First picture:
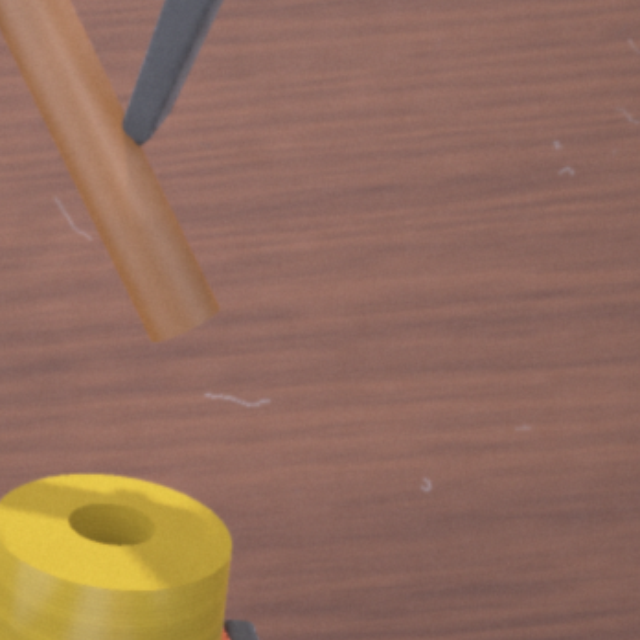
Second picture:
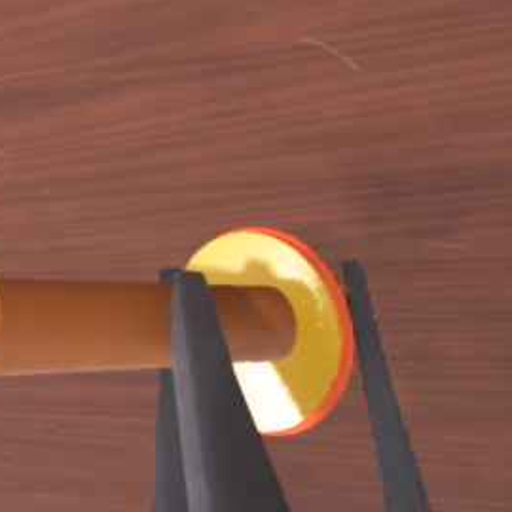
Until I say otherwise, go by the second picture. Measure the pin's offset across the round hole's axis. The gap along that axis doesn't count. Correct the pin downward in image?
Yes

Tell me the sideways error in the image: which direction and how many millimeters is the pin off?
Right, 5 mm

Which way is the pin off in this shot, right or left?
It's off to the right.

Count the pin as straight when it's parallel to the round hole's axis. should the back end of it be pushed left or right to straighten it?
right

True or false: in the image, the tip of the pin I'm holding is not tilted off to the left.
True
